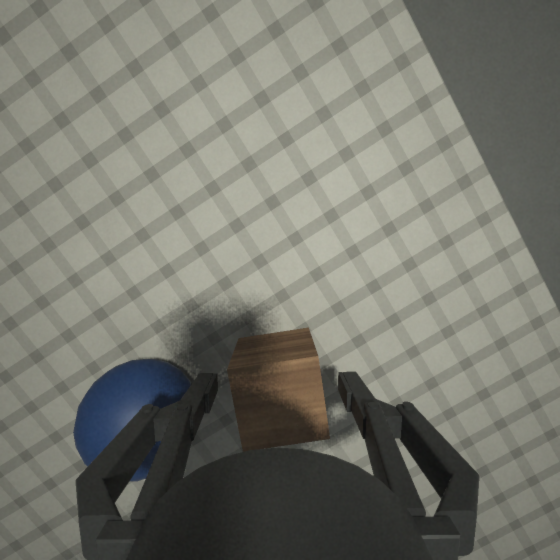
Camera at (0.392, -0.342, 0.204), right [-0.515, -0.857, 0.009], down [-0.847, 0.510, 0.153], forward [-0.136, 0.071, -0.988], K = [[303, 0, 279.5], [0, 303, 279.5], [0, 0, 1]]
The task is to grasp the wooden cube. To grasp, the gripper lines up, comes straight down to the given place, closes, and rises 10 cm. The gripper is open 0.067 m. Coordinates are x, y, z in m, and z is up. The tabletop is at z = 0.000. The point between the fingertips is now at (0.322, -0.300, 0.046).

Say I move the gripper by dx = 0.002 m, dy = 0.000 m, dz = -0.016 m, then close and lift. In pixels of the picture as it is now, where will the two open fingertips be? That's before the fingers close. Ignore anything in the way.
(221, 366) and (331, 365)

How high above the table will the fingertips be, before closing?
0.029 m

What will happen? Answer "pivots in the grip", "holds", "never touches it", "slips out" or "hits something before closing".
holds

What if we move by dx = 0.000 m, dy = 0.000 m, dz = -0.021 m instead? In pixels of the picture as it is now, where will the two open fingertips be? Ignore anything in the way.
(224, 365) and (331, 364)
